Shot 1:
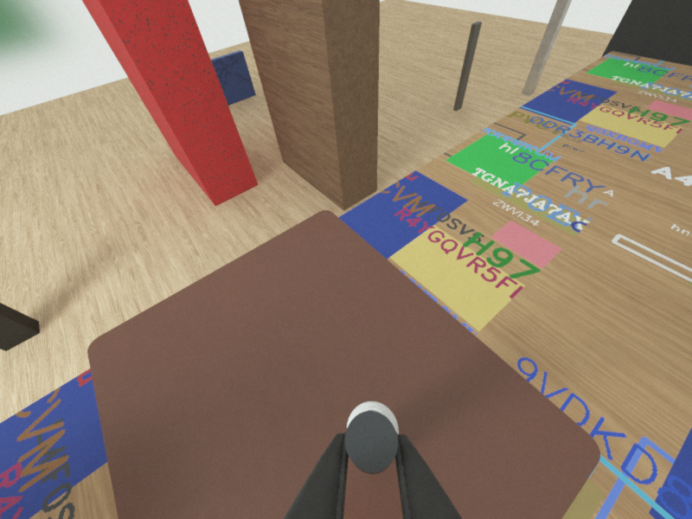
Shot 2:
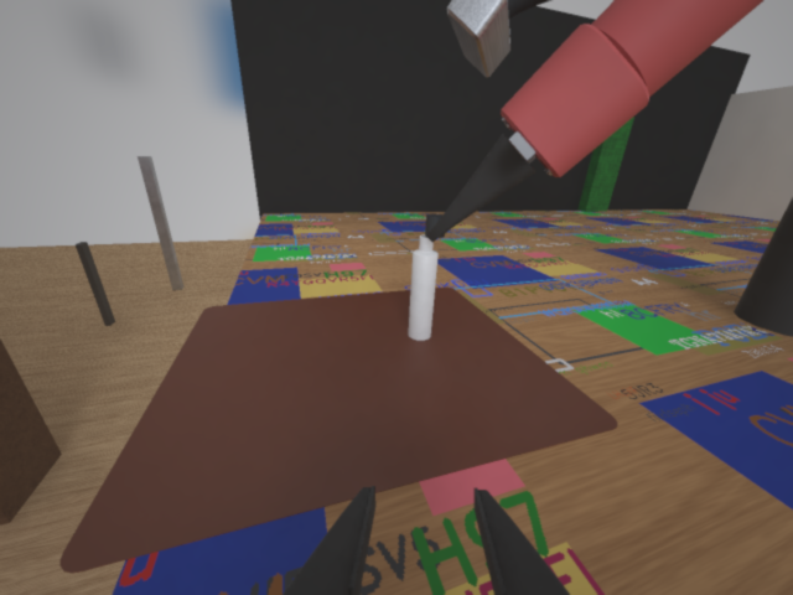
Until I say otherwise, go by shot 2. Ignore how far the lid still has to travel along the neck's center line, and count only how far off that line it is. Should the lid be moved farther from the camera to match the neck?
Yes
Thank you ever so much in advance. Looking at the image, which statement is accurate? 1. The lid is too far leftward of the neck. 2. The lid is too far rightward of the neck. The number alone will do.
2
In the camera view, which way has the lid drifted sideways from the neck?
To the right
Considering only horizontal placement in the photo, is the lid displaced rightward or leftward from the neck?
It's displaced rightward.
